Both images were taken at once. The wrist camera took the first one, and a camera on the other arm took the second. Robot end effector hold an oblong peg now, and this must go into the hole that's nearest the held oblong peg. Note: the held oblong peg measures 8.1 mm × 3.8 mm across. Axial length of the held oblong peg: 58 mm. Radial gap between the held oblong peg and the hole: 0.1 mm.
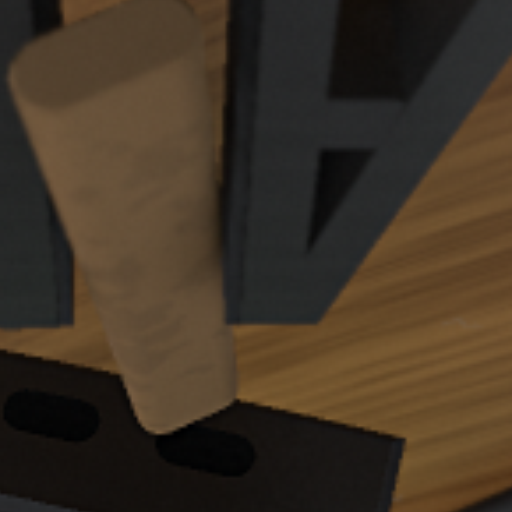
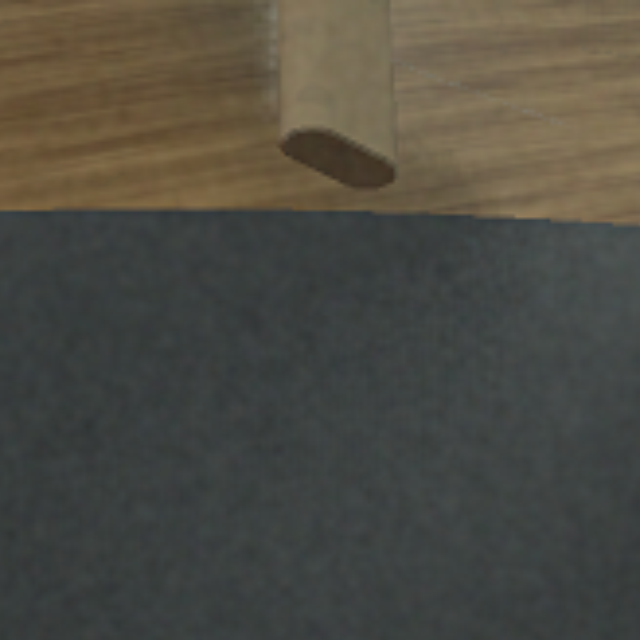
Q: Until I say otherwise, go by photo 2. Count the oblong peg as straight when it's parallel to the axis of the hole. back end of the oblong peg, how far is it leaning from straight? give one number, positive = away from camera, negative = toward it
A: -13°
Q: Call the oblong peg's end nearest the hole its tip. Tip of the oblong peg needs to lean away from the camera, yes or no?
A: No
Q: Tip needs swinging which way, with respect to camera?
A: Toward the camera.
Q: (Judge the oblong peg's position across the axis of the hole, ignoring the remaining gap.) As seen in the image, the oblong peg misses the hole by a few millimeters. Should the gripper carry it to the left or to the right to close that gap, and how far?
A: To the right, 1 mm
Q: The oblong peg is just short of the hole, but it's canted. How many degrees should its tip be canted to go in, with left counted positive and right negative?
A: -2°
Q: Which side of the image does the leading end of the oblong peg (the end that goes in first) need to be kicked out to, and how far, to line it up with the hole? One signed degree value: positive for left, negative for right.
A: -2°
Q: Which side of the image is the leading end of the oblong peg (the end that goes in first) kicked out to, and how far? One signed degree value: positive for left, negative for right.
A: 2°
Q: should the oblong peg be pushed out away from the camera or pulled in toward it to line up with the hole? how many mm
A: pushed out away from the camera, 1 mm
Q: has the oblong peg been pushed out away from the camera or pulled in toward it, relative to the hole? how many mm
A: pulled in toward the camera, 1 mm
